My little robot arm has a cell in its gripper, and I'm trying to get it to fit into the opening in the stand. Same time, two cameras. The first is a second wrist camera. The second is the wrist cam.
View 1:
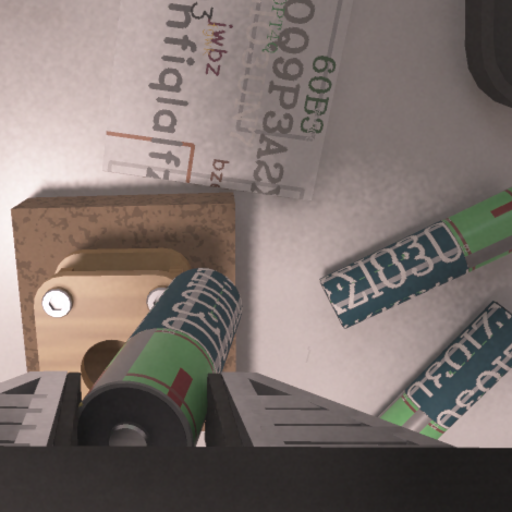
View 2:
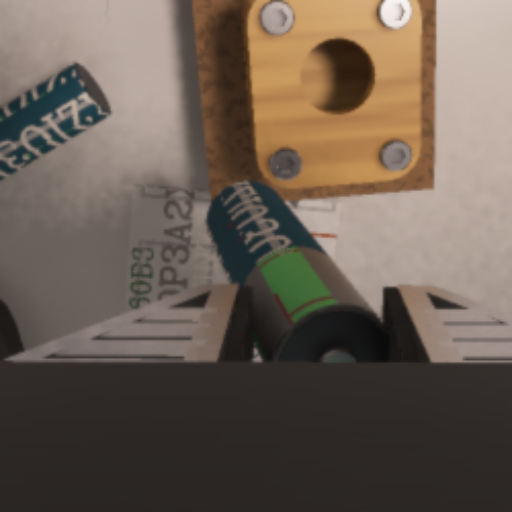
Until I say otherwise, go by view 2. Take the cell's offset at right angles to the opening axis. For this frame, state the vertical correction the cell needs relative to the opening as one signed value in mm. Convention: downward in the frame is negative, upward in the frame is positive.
+21.9 mm

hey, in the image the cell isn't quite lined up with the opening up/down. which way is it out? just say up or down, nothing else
down
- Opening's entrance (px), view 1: (113, 371)
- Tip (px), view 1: (202, 305)
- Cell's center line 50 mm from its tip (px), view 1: (130, 440)
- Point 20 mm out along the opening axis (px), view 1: (99, 413)
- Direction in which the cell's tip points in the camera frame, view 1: [0.25, -0.29, 0.93]
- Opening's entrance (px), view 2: (338, 77)
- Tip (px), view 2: (246, 219)
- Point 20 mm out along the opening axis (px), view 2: (358, 93)
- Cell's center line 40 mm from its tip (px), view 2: (309, 323)
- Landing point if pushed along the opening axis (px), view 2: (242, 189)
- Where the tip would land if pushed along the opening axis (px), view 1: (204, 277)

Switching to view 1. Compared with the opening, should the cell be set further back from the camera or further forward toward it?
Further back

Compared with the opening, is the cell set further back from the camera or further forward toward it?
Further forward
